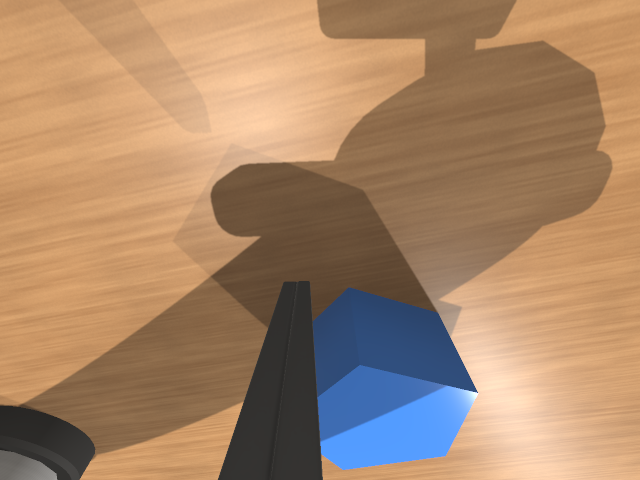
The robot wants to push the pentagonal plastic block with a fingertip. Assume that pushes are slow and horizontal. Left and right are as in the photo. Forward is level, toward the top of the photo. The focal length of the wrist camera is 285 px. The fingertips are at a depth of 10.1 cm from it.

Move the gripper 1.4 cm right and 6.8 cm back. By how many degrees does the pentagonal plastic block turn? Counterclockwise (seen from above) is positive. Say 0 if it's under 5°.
28
